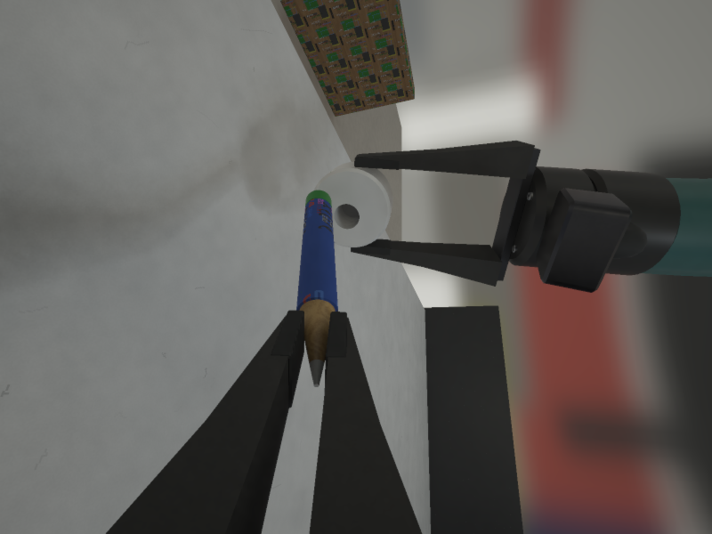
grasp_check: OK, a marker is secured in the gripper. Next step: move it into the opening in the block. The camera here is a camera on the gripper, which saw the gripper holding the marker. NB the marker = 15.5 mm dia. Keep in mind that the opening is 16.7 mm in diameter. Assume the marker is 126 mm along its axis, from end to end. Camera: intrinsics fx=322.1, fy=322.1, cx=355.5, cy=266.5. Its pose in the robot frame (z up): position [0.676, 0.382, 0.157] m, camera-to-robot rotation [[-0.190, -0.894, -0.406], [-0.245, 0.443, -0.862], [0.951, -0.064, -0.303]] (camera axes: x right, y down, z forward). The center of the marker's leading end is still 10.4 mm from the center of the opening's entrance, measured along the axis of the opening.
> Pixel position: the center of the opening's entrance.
(346, 216)
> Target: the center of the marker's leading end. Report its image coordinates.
(318, 201)
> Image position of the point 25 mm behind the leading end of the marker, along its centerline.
(318, 221)
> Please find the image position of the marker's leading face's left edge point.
(307, 202)
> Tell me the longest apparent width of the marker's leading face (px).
22
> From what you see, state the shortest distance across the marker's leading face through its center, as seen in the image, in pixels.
20
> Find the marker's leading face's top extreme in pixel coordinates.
(318, 190)
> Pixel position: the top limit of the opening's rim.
(346, 203)
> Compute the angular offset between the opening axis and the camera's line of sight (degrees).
20
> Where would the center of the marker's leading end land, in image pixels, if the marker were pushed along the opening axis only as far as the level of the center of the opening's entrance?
(322, 197)
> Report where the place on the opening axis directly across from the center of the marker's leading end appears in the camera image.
(343, 221)
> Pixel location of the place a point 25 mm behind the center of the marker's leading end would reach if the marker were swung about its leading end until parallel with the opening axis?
(306, 213)
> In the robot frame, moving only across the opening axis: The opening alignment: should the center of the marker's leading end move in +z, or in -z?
+z
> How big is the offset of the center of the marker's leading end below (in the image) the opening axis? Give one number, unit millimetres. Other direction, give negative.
-12
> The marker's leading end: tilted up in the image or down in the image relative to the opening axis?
Up
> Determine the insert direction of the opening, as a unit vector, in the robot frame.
[0.00, -1.00, -0.09]
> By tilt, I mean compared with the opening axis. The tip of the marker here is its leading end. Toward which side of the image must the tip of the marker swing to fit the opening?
Right
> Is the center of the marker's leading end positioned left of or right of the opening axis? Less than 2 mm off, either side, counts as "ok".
Left
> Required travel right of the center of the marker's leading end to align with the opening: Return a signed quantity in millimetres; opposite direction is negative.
15
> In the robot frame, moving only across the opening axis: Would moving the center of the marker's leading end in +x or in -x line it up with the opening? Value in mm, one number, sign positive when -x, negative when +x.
15
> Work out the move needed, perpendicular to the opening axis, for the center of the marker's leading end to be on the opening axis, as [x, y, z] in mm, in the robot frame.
[-14.8, -1.1, 12.5]
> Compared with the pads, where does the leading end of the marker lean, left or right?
Left
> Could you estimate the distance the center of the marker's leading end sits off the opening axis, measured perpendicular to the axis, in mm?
19
